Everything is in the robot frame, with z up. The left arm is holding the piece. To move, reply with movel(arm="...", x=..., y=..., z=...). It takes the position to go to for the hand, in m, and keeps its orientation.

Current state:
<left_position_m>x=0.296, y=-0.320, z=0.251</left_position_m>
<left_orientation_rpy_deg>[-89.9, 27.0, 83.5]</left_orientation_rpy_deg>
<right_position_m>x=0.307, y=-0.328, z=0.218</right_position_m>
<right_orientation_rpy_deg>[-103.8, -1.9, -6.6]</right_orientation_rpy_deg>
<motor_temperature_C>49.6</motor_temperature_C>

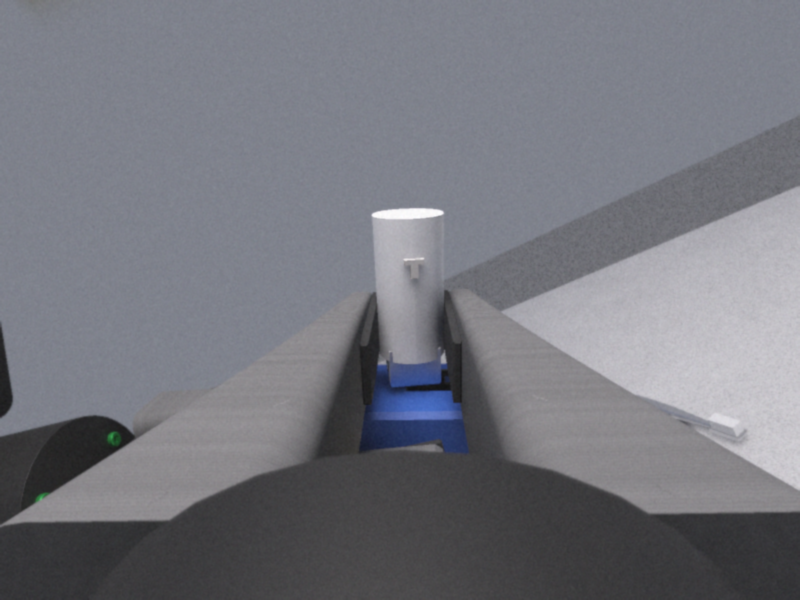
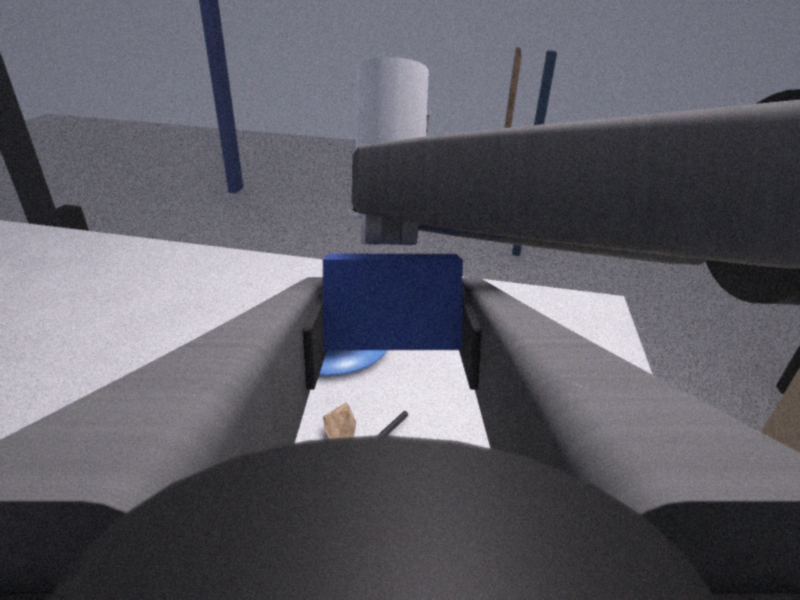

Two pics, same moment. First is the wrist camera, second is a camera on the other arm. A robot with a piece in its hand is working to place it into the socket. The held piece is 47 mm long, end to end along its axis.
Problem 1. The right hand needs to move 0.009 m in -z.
movel(arm="right", x=0.307, y=-0.328, z=0.209)
